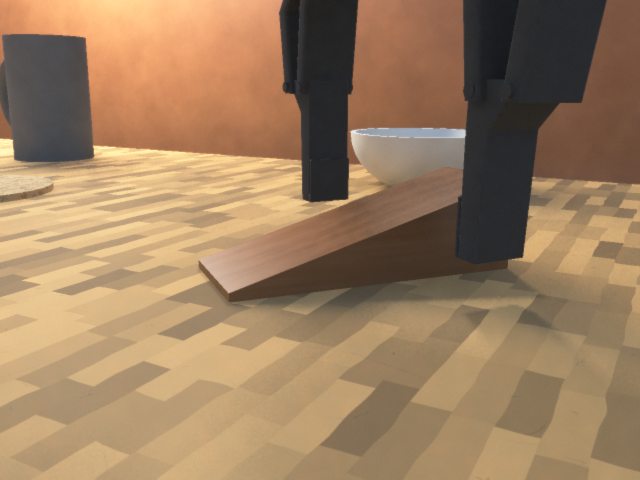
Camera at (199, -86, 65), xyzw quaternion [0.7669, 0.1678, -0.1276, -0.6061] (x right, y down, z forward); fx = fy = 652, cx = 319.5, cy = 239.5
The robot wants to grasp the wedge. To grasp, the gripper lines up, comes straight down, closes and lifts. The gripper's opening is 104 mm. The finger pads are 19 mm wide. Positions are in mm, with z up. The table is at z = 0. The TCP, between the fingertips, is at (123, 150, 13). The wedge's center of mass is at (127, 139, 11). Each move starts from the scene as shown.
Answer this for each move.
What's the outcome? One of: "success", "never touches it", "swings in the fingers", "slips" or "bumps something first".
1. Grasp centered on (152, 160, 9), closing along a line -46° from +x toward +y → success
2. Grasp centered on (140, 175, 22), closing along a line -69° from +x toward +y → slips
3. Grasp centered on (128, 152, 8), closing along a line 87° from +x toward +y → bumps something first
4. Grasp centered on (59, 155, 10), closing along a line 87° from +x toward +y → never touches it
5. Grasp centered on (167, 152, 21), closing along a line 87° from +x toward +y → slips
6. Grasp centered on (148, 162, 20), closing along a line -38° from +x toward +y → success
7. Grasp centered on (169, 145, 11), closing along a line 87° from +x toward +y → slips
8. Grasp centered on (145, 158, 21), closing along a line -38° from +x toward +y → success
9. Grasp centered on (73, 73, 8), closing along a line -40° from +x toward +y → never touches it
